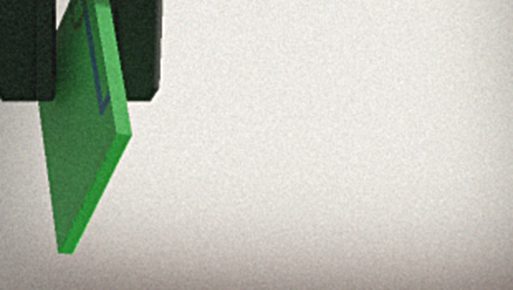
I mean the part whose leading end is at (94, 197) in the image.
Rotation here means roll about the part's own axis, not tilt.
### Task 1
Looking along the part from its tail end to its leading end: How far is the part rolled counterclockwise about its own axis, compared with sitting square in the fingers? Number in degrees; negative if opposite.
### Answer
20.3
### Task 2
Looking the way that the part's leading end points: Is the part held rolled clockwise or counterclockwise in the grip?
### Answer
counterclockwise
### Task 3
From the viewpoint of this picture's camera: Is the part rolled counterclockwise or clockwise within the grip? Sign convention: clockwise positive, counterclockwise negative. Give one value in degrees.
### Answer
20.3
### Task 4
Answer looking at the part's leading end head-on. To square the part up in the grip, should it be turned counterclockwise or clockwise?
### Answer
counterclockwise
